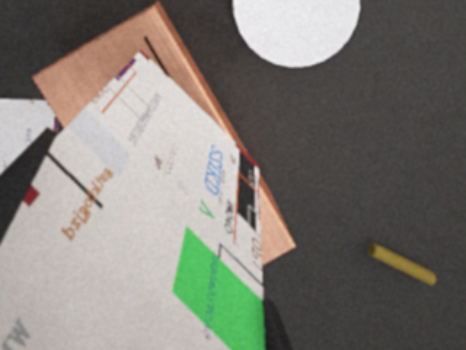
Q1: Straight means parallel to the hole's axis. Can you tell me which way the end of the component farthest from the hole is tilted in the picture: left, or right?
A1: Left
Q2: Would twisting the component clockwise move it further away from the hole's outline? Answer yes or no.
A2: No
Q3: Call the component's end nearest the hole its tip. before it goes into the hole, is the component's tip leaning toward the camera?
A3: yes
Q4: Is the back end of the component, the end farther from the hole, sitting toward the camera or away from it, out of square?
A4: Away from it
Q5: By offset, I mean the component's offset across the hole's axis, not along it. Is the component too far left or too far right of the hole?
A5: right
